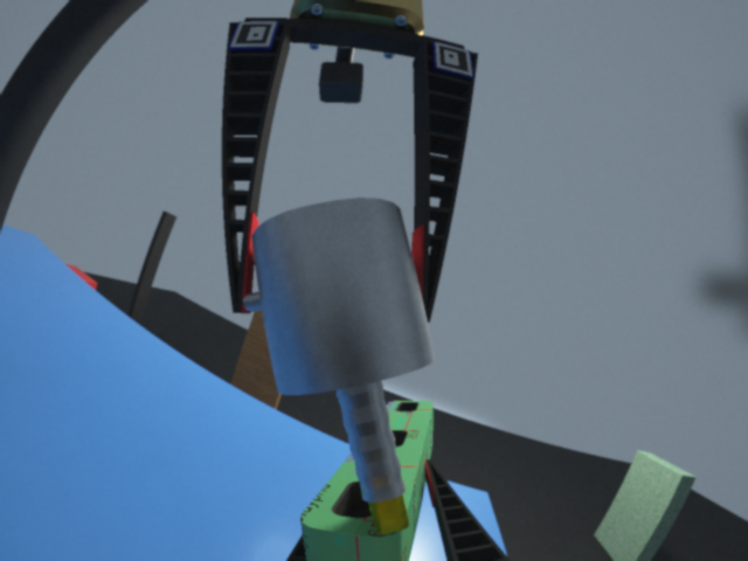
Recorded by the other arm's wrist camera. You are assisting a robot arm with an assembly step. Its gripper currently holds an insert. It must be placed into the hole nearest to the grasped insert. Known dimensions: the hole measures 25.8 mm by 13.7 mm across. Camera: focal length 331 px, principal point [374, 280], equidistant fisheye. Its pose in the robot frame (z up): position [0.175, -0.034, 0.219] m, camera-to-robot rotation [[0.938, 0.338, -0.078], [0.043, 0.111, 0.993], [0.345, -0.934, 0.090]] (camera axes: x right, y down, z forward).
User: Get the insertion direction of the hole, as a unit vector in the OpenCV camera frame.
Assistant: [0.03, 0.99, -0.11]
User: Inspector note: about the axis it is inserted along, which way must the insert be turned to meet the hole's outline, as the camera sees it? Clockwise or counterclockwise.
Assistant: clockwise
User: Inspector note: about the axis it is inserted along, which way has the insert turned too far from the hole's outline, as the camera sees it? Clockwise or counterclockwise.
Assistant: counterclockwise
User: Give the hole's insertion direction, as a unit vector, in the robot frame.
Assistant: [0.38, 0.00, -0.93]
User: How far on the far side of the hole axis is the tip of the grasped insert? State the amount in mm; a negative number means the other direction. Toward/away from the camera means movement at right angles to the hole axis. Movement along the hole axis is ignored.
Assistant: -15.3
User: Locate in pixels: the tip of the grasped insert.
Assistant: [389, 515]
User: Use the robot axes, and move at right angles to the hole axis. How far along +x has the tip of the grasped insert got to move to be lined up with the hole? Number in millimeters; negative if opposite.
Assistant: -10.1
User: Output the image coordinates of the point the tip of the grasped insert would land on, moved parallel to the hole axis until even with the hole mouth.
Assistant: [389, 519]
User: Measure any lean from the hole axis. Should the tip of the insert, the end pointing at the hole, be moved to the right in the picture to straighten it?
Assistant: No
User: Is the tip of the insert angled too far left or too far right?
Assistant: Too far right
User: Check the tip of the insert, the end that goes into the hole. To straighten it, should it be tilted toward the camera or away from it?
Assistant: Away from it
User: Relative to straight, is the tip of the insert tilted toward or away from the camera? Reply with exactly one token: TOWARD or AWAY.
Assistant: TOWARD
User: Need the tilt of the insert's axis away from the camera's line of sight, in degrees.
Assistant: 58.1°
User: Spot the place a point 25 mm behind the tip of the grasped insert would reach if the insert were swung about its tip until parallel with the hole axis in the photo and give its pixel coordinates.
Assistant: [387, 450]
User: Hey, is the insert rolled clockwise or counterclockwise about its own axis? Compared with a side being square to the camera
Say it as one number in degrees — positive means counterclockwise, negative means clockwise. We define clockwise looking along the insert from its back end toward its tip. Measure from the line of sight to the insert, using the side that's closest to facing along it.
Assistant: 0.8
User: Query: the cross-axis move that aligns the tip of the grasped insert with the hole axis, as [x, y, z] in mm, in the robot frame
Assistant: [-10.1, 14.7, -4.1]
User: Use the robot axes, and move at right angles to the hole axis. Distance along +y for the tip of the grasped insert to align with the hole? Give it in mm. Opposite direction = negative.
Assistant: 14.7
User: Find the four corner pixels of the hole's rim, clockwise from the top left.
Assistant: [352, 481], [384, 483], [369, 518], [330, 513]
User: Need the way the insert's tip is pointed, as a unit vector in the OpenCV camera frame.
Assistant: [0.21, 0.97, -0.15]
